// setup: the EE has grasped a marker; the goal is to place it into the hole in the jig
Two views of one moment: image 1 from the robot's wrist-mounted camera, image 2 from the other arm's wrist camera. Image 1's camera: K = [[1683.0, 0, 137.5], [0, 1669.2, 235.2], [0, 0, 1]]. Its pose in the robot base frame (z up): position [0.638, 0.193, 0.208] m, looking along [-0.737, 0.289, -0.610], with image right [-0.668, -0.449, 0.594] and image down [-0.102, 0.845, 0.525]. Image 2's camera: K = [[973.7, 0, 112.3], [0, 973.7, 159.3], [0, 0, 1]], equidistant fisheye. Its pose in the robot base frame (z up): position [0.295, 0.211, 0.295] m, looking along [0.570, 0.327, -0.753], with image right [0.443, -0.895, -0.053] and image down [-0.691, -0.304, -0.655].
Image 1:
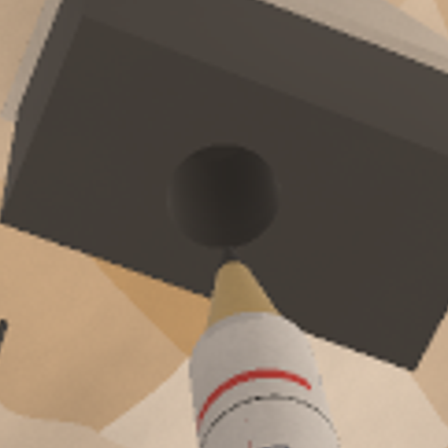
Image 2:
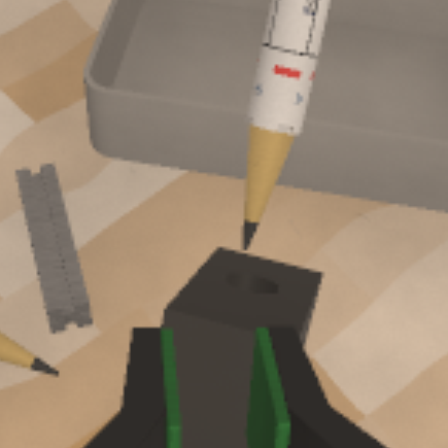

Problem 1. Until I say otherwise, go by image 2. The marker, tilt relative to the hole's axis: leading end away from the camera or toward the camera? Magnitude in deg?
Away, 1 degree
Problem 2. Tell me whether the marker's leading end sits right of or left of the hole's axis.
Left
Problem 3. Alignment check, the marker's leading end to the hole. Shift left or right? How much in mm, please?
Right, 4 mm
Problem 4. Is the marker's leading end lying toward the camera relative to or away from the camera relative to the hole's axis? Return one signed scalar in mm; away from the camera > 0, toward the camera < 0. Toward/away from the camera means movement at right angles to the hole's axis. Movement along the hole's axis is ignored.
-1
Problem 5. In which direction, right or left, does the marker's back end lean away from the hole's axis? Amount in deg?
Right, 1 degree
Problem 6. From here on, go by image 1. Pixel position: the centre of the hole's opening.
(223, 197)
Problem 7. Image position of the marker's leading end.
(228, 251)
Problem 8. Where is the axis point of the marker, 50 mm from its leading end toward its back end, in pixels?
(262, 421)
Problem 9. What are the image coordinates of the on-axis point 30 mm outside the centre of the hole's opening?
(235, 282)
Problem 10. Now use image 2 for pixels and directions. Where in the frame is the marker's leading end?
(244, 249)
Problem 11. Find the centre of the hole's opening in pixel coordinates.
(252, 283)
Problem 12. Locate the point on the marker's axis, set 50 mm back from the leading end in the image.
(283, 79)
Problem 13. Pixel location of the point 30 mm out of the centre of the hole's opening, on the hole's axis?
(274, 183)
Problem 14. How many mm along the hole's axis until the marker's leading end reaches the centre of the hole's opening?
10 mm
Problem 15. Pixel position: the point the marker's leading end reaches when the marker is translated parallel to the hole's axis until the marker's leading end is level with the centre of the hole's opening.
(237, 281)
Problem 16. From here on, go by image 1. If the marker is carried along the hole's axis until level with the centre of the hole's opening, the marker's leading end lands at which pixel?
(224, 224)
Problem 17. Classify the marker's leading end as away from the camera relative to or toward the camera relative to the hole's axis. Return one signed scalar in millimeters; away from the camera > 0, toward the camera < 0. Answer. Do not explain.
4
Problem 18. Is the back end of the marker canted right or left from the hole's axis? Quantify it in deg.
Right, 1 degree
